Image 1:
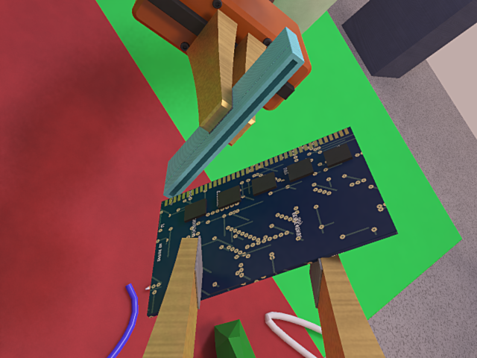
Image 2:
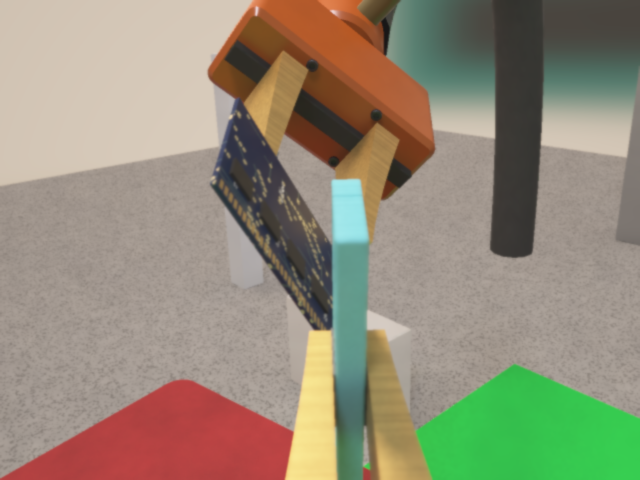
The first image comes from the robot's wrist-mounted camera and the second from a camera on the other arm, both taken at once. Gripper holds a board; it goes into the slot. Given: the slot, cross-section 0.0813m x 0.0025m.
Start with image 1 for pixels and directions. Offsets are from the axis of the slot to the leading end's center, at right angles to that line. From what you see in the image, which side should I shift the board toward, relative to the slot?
The left

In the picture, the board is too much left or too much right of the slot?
Too much right

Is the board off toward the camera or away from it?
away

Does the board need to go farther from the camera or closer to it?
Closer to the camera, by 7.0 mm.

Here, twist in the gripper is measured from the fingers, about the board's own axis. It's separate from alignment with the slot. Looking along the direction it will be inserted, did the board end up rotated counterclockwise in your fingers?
Yes

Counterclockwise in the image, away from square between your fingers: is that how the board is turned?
Yes

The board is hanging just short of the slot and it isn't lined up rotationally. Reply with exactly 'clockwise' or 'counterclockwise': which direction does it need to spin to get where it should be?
counterclockwise

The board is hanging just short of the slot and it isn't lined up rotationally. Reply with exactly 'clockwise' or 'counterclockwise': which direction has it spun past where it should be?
clockwise

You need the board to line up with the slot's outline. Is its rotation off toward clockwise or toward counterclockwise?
It's off toward clockwise.
